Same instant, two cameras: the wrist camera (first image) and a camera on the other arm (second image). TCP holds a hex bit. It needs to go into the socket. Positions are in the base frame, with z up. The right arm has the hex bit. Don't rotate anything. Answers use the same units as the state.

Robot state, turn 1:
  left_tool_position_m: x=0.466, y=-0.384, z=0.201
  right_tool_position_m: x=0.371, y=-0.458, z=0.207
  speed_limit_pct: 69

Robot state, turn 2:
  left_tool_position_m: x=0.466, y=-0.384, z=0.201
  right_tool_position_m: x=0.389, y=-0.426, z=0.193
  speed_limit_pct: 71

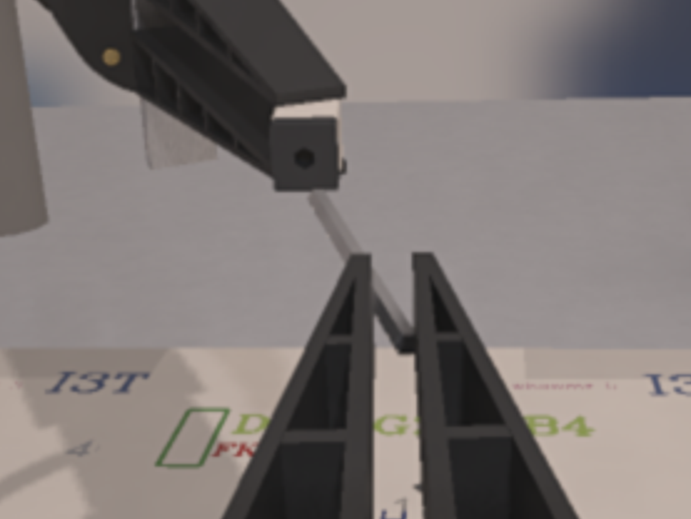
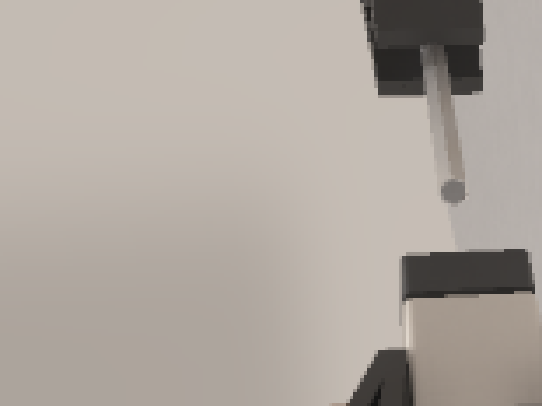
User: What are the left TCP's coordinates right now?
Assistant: x=0.466, y=-0.384, z=0.201
